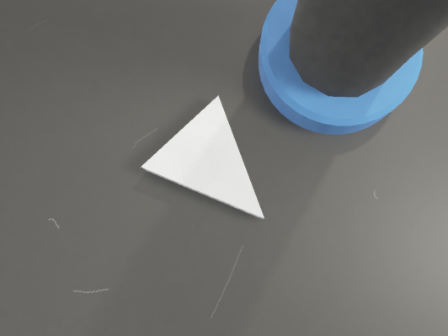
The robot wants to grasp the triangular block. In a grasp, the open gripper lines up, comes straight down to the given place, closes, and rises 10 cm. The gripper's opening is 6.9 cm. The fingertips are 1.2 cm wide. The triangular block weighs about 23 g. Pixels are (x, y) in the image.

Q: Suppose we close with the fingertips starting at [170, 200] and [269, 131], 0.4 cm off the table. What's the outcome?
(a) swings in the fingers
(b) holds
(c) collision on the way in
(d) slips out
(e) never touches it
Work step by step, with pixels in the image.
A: Way in: clear.
The fingers overlap it by 0.9 cm from their tips.
Width at the pads: 3.9 cm
Once gripped, the pads press on it about 25° from head-on.
Weight: about 23 g
Center of mass: [208, 161], 0.5 cm horizontally from the middle of where it's gripped
The pads can hold that.
Answer: b
